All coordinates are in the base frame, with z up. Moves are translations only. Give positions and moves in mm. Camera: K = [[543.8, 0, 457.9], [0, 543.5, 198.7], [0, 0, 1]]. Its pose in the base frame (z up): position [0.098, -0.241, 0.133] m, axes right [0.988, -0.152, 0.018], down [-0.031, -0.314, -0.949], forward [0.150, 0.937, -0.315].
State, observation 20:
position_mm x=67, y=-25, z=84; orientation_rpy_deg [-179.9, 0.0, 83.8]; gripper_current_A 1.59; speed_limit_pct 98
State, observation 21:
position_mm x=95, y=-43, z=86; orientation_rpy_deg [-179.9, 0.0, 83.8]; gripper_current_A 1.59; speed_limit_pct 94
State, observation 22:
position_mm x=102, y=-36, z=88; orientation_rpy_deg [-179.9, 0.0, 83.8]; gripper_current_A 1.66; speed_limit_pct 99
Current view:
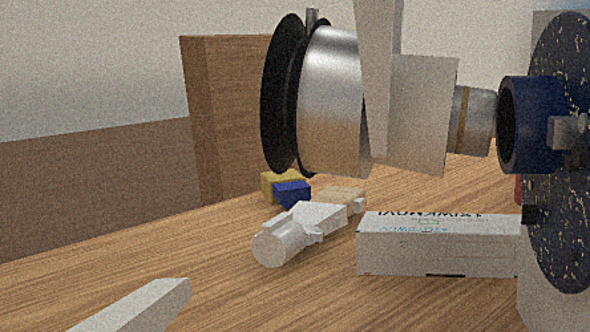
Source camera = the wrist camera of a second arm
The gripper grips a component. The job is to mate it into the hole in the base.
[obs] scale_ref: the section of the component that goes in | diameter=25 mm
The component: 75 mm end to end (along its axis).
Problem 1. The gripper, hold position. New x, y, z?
x=102, y=-36, z=88
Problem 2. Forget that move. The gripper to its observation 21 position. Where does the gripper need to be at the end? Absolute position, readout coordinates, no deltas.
x=95, y=-43, z=86
